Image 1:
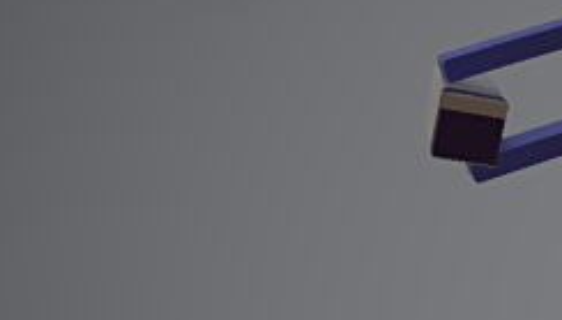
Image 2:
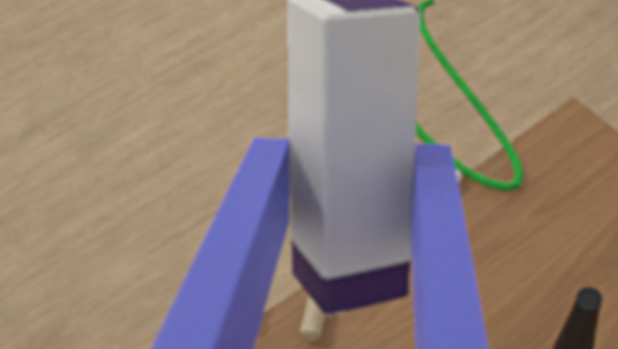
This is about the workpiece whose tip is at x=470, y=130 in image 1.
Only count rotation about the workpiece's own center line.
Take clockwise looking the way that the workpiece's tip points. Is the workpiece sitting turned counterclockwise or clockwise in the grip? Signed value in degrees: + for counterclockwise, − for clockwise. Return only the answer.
27
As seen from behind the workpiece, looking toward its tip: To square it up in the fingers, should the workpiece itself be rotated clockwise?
Yes
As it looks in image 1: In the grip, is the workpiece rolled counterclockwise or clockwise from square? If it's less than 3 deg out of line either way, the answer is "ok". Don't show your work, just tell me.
Clockwise
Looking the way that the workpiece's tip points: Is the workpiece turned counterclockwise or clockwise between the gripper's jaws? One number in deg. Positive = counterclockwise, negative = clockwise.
27
